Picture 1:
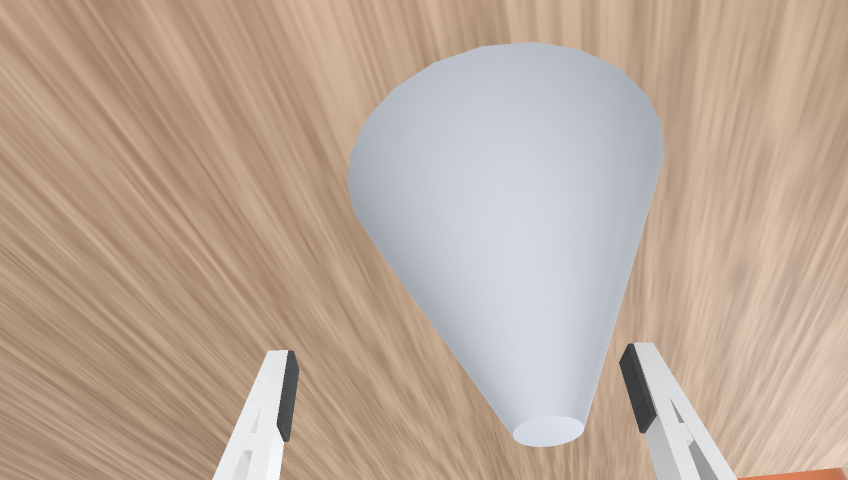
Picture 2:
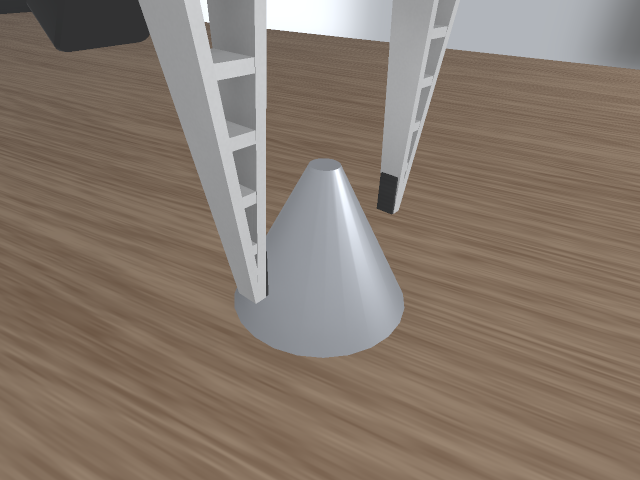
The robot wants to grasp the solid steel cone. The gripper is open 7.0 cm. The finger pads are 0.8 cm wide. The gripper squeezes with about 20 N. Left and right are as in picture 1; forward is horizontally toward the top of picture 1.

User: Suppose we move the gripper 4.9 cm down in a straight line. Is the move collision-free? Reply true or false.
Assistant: false
